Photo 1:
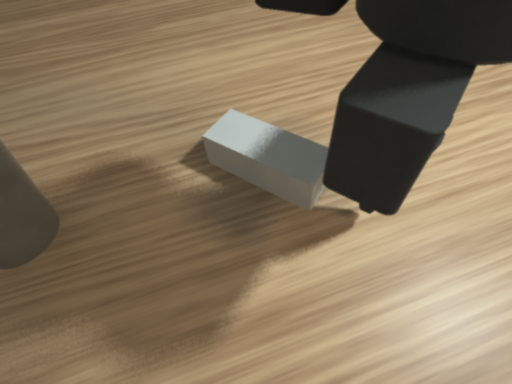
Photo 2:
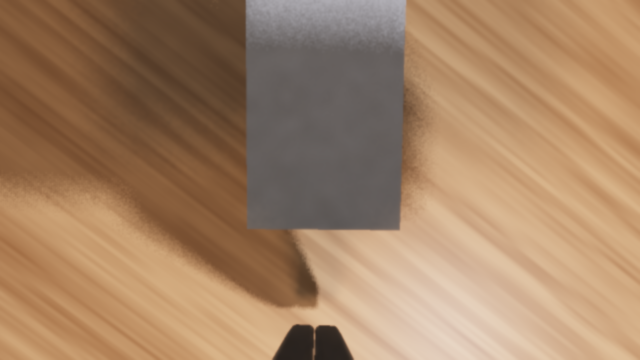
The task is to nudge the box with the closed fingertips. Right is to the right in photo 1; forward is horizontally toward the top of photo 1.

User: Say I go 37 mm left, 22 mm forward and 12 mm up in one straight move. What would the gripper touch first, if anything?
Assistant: The box
